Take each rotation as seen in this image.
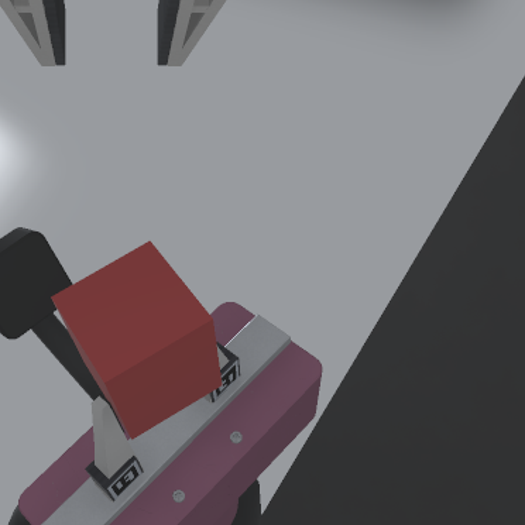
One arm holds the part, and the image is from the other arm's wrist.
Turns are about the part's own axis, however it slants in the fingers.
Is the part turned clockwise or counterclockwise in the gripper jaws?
clockwise
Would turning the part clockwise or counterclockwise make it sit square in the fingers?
counterclockwise
